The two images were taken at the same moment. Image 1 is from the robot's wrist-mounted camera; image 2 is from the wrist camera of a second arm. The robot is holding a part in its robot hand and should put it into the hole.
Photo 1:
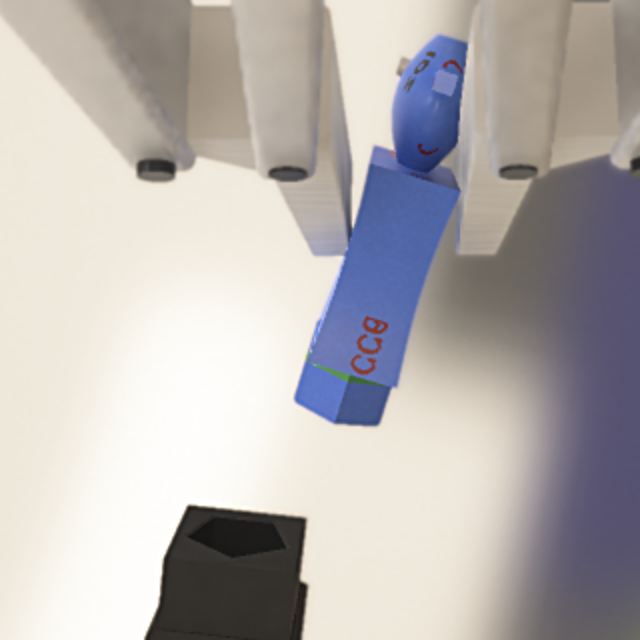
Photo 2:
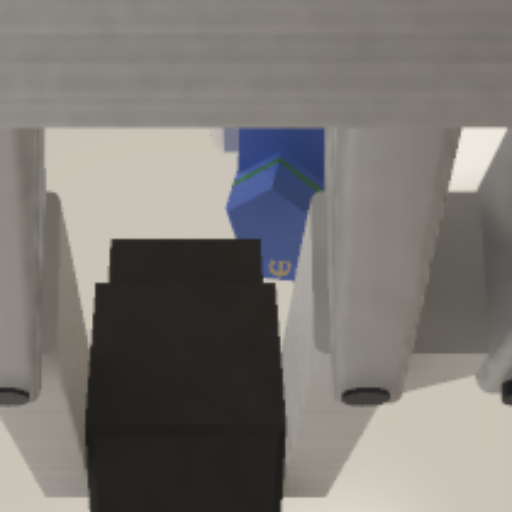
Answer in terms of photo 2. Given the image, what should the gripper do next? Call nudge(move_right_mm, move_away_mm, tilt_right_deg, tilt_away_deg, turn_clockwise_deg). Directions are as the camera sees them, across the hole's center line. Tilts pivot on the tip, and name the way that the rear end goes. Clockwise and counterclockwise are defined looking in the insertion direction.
nudge(-13.0, -2.7, -10, -1, 0)
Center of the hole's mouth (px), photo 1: [239, 534]
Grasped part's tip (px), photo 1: [336, 410]
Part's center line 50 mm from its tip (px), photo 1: [430, 111]
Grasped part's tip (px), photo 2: [270, 228]
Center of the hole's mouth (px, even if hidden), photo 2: [185, 300]
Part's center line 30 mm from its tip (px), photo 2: [294, 134]
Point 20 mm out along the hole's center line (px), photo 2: [185, 224]
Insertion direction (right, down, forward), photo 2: [0.00, 0.66, -0.75]
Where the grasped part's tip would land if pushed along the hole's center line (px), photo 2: [276, 312]
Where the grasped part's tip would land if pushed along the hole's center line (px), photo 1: [321, 538]
